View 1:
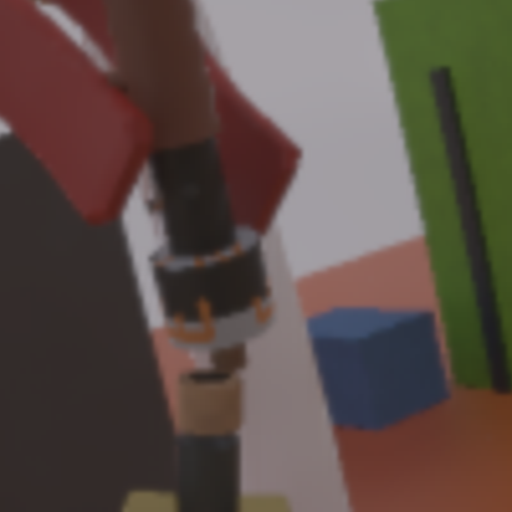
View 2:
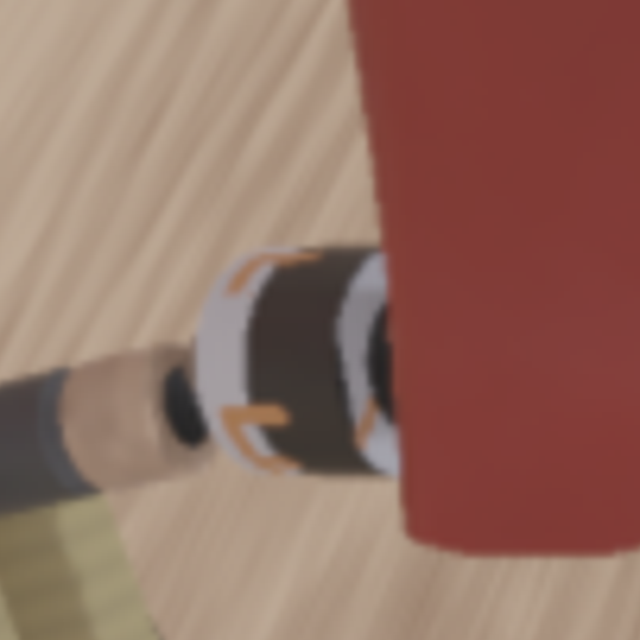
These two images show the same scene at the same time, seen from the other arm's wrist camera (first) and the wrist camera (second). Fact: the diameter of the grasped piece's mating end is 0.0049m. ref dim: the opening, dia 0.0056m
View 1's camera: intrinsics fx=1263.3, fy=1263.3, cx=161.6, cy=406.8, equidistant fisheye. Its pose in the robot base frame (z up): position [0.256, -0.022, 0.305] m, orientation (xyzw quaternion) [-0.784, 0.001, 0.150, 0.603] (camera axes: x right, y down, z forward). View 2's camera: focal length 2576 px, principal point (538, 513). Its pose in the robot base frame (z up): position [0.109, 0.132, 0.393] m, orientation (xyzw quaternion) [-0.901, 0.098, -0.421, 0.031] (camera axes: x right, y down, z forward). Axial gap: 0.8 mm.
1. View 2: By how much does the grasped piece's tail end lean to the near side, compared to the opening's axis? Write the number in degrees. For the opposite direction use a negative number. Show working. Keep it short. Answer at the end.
If it were straight, the grasped piece would be seen about 58° from end-on
It's seen about 46° from end-on
Its tail end leans 58 - 46 = 12° to the near side, so its leading end points to the far side
So: 12
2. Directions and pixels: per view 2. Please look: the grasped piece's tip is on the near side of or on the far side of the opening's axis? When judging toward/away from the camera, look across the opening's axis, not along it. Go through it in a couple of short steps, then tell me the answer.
View 2: leading end at (209, 362), opening at (186, 407)
View 1: leading end at (230, 366), opening at (209, 376)
Let g be the gap along the axis, d the offset away from view 2's camera, and s the offset downward in view 2
s ≈ -2.5 mm
In view 2 it looks 2.1 mm out along the axis: 0.84 g + 0.55 d = 2.1
In view 1 it looks 2.9 mm across the axis (right is positive): 1.0 d - 0.08 s = 2.9
Solving: g = 0.7 mm, d = 2.7 mm
So: far side
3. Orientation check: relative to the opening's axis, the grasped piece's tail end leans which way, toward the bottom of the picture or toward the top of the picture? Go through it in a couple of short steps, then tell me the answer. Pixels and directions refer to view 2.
Leading end at (209, 362)
10 mm back along its center line: (323, 361)
If it were straight, that would be at (337, 331)
The difference has a component of 26.0 px toward the bottom of the picture
At about 15.71 px/mm, that's 26.0 / 15.71 = 1.7 mm
Its tail end leans asin(1.7 / 10) = 10° that way, so its leading end points toward the top of the picture
So: down
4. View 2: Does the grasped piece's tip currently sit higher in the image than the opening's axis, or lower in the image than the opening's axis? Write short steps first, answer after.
Leading end at (209, 362), opening at (186, 407)
Gap along the axis ≈ 0.8 mm
Pushed straight in, it lands at (199, 364)
Its miss has a component of 38.5 px toward the top of the picture
Scale that way ≈ 15.3 px/mm
Offset = 38.5 / 15.3 = 2.5 mm
So: higher
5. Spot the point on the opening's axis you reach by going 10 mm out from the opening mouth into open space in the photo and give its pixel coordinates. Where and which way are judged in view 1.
(210, 302)
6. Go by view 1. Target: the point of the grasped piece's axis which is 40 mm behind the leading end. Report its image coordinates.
(165, 78)
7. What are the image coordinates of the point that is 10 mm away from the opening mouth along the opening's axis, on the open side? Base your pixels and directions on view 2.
(316, 377)
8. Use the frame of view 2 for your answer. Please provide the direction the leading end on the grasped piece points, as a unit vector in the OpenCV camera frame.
[-0.81, -0.03, 0.59]
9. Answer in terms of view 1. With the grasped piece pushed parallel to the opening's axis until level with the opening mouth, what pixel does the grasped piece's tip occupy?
(230, 372)
